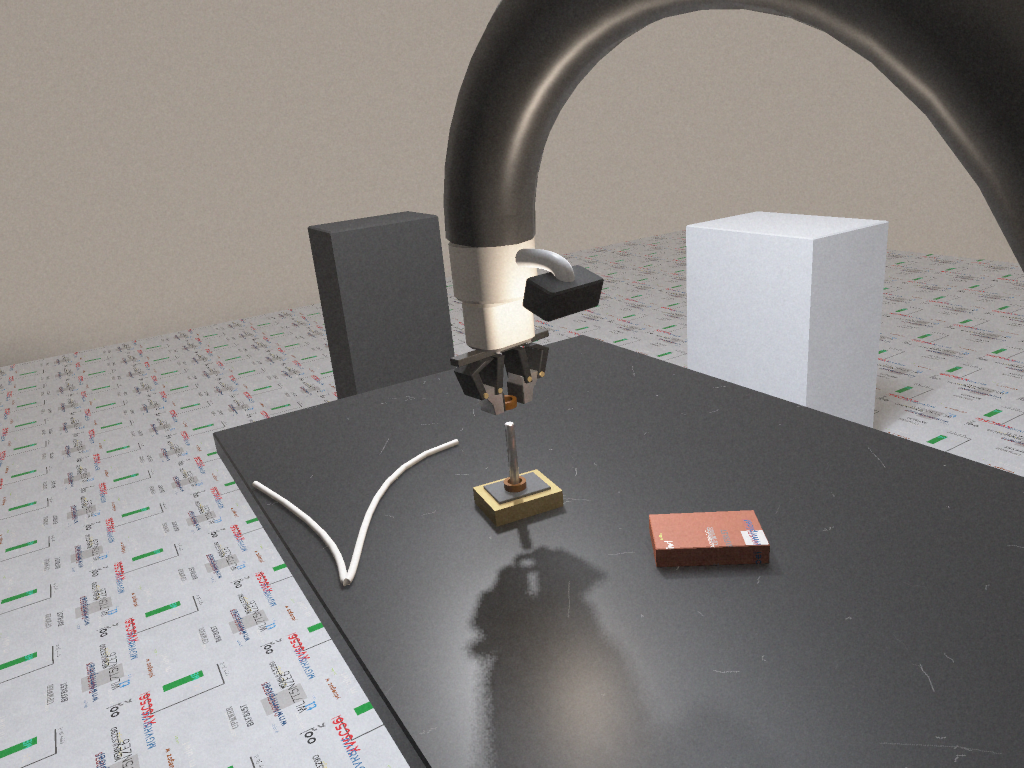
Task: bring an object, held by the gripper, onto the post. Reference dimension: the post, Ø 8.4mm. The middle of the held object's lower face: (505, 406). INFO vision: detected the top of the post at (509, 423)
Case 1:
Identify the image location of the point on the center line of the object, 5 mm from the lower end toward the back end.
(505, 401)
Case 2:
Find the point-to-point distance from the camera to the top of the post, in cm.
65.6 cm
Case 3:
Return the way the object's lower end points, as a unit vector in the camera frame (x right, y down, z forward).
[0.09, 0.94, 0.34]
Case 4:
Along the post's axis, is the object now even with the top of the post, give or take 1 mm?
no
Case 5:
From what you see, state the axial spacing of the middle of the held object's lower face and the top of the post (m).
0.0164
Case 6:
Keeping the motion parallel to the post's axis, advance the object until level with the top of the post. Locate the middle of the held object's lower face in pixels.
(507, 424)
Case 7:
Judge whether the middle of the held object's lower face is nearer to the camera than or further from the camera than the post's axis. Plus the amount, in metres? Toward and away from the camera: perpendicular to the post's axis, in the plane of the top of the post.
Hard to tell from this view: somewhere between 0.0050 m nearer and 0.0050 m further. I'd look again from closer, or from another side.
